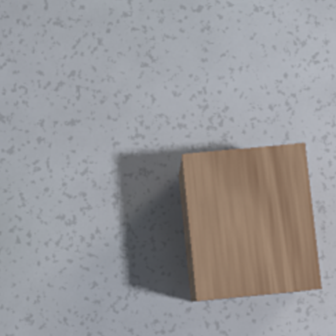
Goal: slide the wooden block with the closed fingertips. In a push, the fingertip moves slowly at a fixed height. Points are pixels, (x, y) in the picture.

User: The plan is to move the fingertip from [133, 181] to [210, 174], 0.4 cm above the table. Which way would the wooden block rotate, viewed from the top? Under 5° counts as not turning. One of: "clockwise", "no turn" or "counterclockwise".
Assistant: clockwise
